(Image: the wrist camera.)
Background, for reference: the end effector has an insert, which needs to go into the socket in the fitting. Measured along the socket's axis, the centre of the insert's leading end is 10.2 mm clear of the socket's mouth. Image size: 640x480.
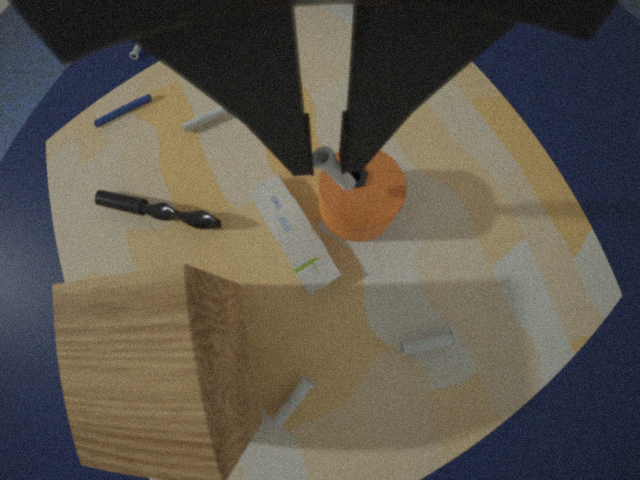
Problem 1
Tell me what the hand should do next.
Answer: Tilt the insert's tail end 21° right and 8° farther from the camera, pivoting on its lower end. Move the insert 2 mm right and 10 mm farther from the camera. Then push it straight in.

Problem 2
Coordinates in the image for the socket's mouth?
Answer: (354, 175)

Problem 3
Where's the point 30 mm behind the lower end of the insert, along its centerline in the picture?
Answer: (323, 158)

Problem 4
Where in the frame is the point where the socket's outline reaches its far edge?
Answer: (355, 168)

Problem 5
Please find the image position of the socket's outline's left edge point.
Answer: (347, 173)

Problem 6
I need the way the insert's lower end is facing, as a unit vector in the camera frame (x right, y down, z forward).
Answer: [0.40, 0.17, 0.90]

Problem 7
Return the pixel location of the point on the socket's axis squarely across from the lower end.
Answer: (355, 165)

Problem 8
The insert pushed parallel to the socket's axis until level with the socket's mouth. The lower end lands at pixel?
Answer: (346, 191)
